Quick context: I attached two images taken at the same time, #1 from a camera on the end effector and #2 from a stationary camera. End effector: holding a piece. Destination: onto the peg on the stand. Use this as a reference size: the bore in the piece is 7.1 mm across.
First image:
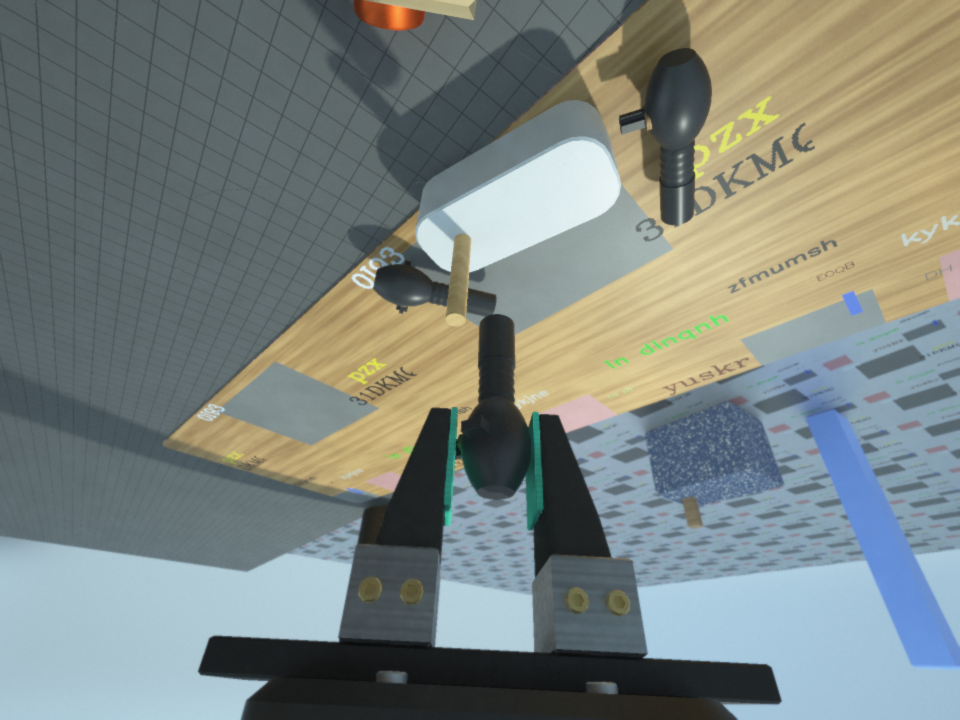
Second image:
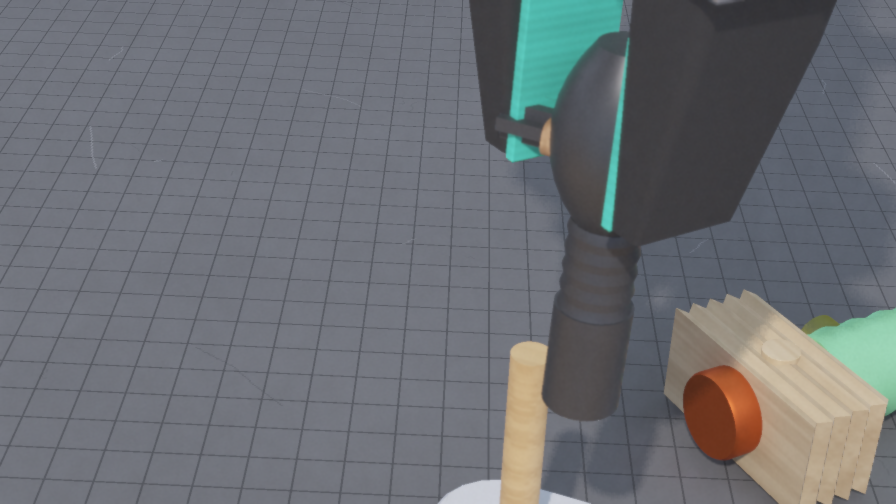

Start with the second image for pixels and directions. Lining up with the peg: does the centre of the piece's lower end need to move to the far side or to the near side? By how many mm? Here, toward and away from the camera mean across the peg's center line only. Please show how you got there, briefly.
The second image: leading end at (579, 399), peg at (531, 353)
The first image: leading end at (496, 325), peg at (455, 320)
Let g be the gap along the axis, d the offset away from the second image's camera, and s the offset to the right in the second image
s ≈ 7.8 mm
In the second image it looks -6.1 mm out along the axis: 0.82 g + 0.57 d - 0.01 s = -6.1
In the first image it looks 0.5 mm out along the axis: 0.77 g - 0.38 d - 0.51 s = 0.5
Solving: g = 0.4 mm, d = -11.1 mm
So: far side, 11.1 mm
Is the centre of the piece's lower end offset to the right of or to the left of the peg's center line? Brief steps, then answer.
Leading end at (579, 399), peg at (531, 353)
Gap along the axis ≈ 0.3 mm
Pushed straight on, it lands at (579, 401)
Its miss has a component of 52.0 px right
Scale that way ≈ 6.63 px/mm
Offset = 52.0 / 6.63 = 7.8 mm
So: right
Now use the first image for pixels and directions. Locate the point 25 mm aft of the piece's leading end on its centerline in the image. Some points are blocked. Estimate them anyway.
(496, 389)
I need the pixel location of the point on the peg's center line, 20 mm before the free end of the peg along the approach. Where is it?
(451, 371)
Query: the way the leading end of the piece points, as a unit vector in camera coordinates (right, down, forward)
[0.03, -0.79, 0.62]
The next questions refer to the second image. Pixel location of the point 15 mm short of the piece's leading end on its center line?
(592, 313)
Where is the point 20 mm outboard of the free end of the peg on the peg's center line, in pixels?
(540, 242)
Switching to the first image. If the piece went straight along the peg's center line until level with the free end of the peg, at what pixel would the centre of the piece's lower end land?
(496, 324)
